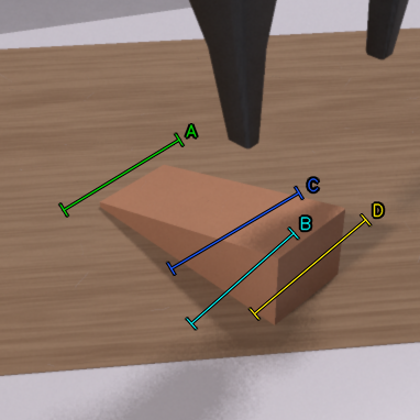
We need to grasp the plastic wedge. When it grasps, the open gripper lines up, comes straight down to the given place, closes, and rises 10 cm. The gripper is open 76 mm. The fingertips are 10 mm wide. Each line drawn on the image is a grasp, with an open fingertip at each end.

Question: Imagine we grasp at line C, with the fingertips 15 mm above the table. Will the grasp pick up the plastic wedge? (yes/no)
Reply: yes
